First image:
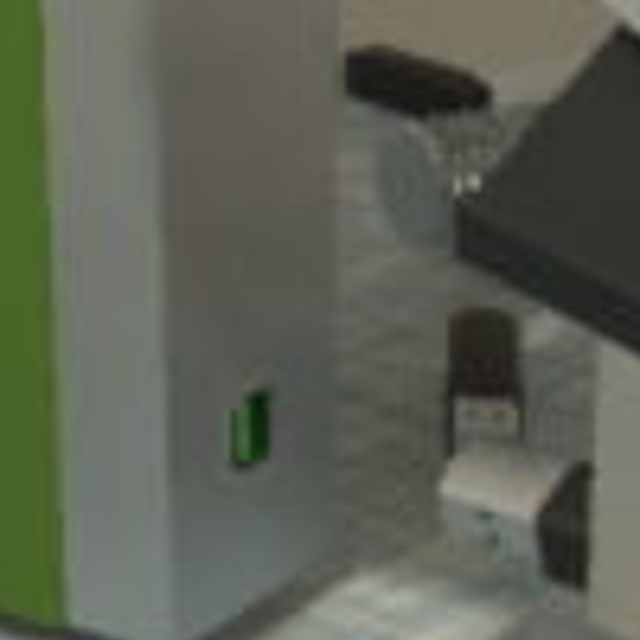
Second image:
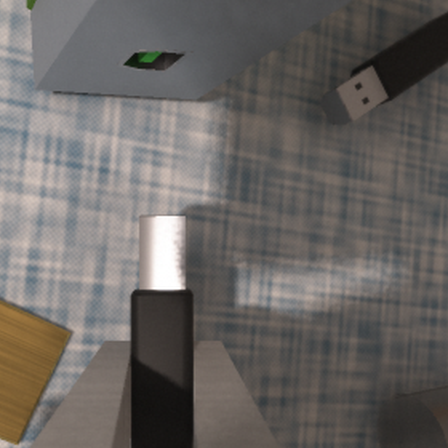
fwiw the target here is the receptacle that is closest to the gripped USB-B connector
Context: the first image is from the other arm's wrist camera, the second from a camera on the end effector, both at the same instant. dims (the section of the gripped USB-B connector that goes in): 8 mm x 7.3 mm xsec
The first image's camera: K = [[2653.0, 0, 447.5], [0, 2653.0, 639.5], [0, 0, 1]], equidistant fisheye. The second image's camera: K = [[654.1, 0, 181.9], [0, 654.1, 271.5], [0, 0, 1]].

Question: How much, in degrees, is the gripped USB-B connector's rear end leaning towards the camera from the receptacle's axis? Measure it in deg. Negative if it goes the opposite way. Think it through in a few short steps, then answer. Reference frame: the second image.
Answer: If it were straight, the gripped USB-B connector would be seen about 85° from end-on
It's seen about 86° from end-on
Its rear end leans 86 - 85 = 1° further from the camera, so its tip points nearer to the camera
Answer: -1
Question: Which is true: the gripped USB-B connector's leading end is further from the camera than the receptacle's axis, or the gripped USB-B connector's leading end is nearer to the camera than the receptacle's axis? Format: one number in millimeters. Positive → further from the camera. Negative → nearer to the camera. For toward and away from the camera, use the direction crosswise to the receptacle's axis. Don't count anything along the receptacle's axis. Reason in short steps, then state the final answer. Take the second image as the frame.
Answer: The second image: tip at [162, 216], receptacle at [152, 60]
The first image: tip at [458, 487], receptacle at [250, 432]
Let g be the gap along the axis, d the offset away from the second image's camera, and s the offset to the right in the second image
s ≈ 0.3 mm
In the second image it looks 24.1 mm out along the axis: 0.95 g + 0.31 d = 24.1
In the first image it looks 0.5 mm across the axis (down is positive): 0.67 d - 0.74 s = 0.5
Solving: g = 25.0 mm, d = 1.1 mm
Answer: 1.1
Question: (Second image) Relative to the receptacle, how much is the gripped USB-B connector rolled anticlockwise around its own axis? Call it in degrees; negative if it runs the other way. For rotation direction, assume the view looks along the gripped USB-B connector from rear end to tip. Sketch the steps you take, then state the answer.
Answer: Across its tip, its midline runs from [140, 216] to [185, 216]
Matched to the receptacle, that would run from [141, 215] to [183, 216]
So it's rolled about 24° anticlockwise
Answer: 24
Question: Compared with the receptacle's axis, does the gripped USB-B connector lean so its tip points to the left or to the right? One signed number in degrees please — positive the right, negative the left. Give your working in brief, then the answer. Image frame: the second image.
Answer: Tip at [162, 216]
30 mm back along its center line: [162, 400]
If it were straight, that would be at [172, 401]
The difference has a component of 10.2 px to the left
At about 6.15 px/mm, that's 10.2 / 6.15 = 1.7 mm
Its rear end leans asin(1.7 / 30) = 3° that way, so its tip points to the right
Answer: 3
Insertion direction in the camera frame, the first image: [-0.86, -0.24, 0.44]
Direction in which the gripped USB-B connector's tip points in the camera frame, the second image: [0.00, -1.00, -0.02]
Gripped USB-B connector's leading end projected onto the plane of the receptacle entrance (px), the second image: [154, 62]
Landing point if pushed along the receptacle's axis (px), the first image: [254, 438]
